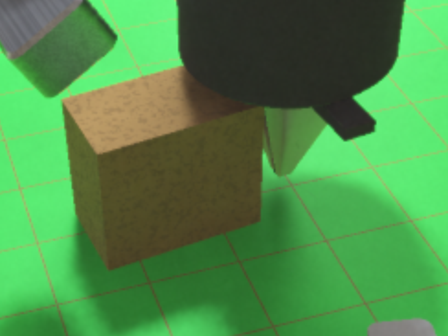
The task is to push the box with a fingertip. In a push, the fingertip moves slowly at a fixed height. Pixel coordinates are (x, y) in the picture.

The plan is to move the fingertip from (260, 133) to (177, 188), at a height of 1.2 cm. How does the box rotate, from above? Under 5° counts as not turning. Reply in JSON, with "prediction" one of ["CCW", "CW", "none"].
{"prediction": "none"}
